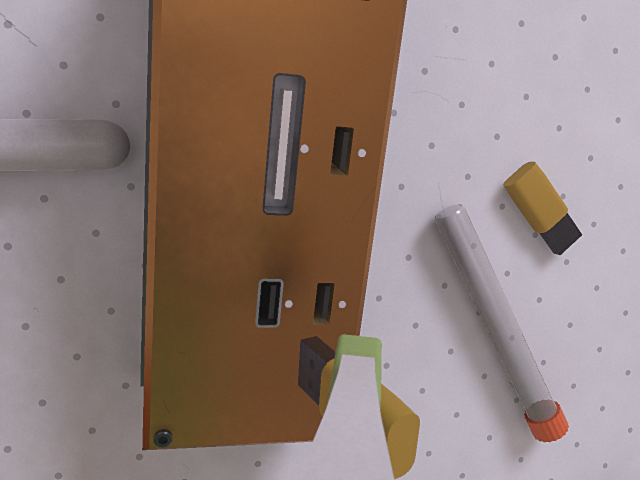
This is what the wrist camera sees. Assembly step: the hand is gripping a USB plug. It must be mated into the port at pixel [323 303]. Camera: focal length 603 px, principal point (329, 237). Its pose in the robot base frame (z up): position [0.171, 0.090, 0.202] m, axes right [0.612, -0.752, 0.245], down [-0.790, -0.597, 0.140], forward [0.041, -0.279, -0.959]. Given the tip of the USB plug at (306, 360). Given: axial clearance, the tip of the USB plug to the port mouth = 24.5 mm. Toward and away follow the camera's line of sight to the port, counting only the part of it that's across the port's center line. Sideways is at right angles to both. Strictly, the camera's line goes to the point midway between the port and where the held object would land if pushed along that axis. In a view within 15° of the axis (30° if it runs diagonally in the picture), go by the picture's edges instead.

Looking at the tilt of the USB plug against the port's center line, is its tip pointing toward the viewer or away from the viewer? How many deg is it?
Toward, 9°

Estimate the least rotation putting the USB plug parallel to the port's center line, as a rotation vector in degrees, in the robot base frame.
[-15, -11, -3]

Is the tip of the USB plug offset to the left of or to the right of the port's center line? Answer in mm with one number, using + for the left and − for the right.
9.6

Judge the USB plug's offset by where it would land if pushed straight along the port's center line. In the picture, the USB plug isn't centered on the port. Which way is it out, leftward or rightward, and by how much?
Leftward, 9.6 mm

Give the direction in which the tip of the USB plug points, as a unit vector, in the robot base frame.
[-0.06, 0.36, -0.93]

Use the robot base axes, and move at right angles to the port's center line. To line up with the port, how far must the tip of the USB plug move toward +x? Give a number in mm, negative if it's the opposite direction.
7.8

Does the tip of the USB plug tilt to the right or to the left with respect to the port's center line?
Left

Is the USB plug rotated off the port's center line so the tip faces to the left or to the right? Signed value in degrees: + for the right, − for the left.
-17

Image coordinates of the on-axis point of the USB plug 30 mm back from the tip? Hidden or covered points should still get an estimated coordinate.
(385, 432)

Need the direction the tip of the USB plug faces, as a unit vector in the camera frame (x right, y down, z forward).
[-0.53, -0.30, 0.79]

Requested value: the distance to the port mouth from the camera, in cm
16.5 cm

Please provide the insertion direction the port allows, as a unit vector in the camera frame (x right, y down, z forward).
[-0.23, -0.32, 0.92]

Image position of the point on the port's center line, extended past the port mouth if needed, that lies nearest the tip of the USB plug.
(346, 347)

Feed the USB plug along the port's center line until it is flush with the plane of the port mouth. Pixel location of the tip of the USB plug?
(289, 314)
